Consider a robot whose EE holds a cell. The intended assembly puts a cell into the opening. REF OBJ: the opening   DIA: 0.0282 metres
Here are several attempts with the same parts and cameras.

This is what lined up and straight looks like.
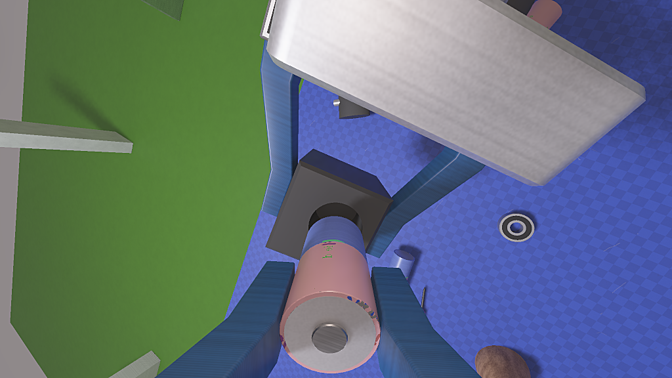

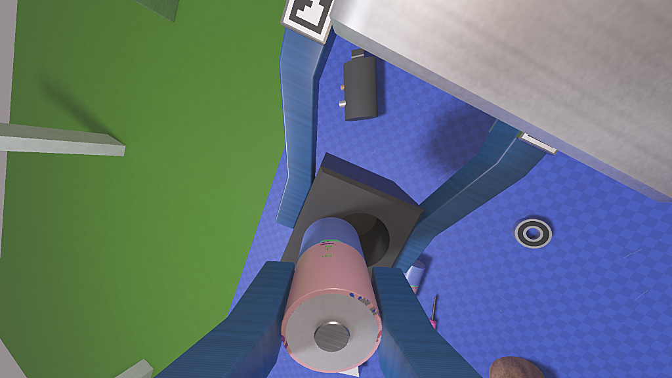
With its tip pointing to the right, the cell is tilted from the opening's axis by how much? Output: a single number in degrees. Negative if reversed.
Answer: -2
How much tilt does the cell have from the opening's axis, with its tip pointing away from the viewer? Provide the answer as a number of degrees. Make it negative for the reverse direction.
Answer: 1
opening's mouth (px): (359, 241)

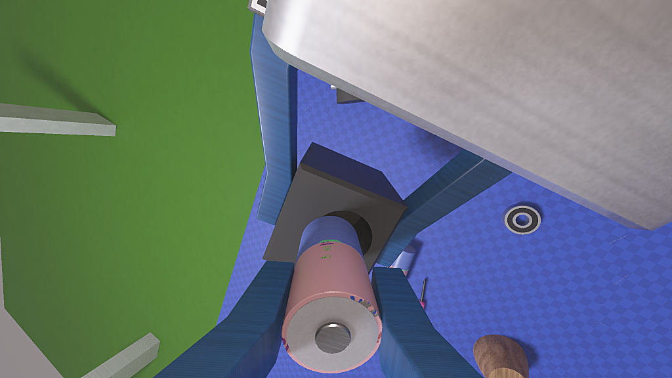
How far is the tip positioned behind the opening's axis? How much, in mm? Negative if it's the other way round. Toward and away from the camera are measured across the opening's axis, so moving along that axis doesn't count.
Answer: 1.1
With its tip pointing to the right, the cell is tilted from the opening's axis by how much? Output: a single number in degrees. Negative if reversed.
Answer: -2
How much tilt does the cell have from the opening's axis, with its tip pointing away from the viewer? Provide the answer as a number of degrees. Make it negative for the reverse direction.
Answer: 4
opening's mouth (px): (341, 238)

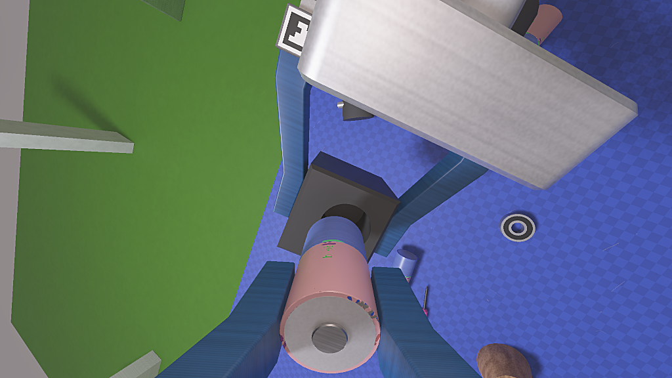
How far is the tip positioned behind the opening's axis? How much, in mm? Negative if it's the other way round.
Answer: -2.2
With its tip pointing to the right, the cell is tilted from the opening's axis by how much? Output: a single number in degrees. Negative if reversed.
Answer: 0
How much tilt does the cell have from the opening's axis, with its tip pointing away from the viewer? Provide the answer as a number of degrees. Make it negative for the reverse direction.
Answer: 0
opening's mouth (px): (344, 228)

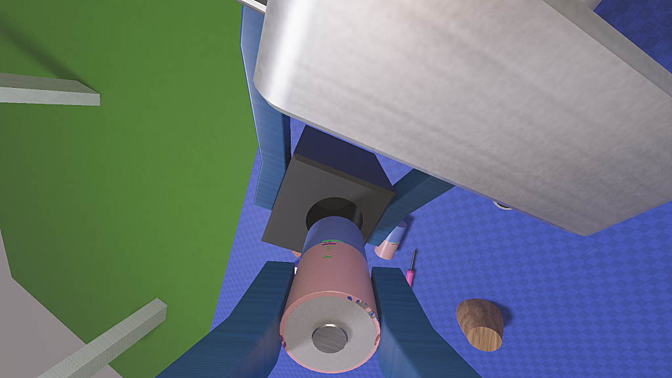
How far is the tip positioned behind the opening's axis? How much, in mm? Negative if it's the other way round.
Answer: 3.3
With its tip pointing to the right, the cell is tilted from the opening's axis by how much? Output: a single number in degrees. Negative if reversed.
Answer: 2
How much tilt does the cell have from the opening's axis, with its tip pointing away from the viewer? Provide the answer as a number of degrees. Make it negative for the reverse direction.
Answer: 11
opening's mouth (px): (334, 222)

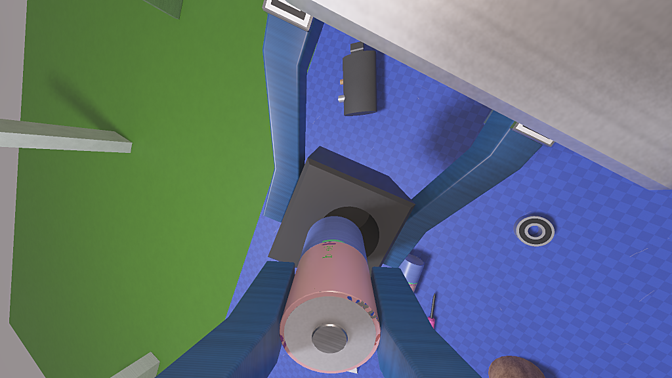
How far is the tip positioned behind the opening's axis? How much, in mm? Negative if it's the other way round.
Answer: 3.2
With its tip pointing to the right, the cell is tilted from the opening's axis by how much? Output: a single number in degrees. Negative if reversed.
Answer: 0
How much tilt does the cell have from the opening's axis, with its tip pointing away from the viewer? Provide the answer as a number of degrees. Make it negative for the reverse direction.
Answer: 0
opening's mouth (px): (348, 235)

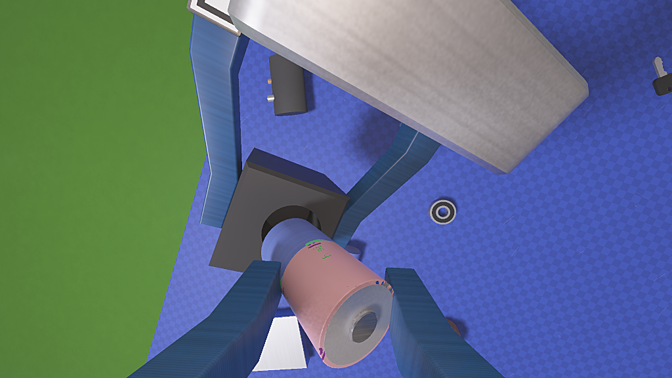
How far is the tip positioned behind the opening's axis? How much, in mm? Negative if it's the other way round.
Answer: 1.2
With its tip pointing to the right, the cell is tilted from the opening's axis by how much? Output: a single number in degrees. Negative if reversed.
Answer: -17
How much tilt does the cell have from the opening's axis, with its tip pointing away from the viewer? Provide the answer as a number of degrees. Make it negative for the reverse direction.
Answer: -3
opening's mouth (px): (292, 233)

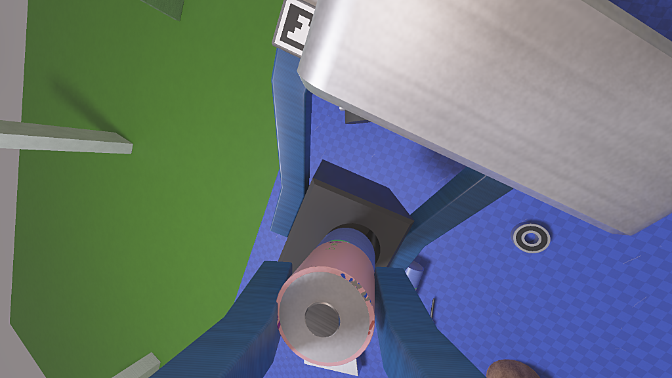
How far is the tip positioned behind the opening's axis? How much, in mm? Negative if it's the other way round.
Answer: -0.3
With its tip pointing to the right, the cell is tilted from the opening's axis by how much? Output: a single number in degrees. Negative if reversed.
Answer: 7
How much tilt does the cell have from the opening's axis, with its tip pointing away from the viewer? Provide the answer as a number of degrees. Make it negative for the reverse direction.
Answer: 13
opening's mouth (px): (350, 250)
